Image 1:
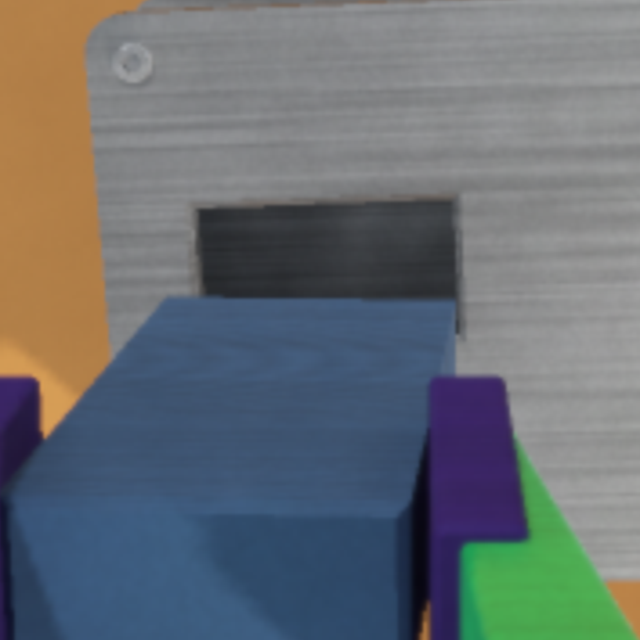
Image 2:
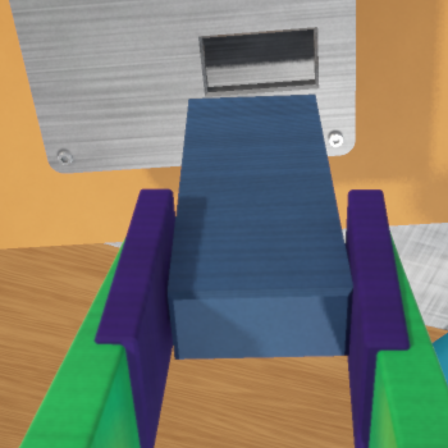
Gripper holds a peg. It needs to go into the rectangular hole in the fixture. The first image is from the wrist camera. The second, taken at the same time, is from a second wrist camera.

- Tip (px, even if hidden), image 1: (312, 367)
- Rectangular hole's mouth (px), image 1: (325, 273)
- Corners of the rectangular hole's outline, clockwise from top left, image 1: (191, 209), (453, 200), (458, 336), (201, 344)
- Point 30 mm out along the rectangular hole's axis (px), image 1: (299, 330)
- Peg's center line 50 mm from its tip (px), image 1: (242, 517)
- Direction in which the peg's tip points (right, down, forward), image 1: [0.06, -0.27, 0.96]
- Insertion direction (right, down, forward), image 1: [0.05, -0.28, 0.96]
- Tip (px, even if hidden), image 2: (252, 123)
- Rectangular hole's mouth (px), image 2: (259, 62)
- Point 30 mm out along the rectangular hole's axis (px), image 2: (261, 112)
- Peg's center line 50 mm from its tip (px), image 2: (257, 254)
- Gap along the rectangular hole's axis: 38.8 mm
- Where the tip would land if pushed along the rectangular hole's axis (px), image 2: (251, 57)
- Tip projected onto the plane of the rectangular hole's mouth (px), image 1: (345, 288)
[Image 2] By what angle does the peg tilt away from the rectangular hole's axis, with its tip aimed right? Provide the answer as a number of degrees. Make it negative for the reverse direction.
-1
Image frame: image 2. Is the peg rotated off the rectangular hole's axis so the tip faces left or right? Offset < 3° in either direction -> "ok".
ok
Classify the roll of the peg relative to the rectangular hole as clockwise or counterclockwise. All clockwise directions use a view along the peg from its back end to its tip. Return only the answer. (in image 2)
Clockwise
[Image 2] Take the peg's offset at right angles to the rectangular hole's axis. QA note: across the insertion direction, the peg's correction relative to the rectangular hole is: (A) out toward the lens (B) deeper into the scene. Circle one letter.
B
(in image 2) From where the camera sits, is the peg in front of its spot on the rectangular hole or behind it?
in front
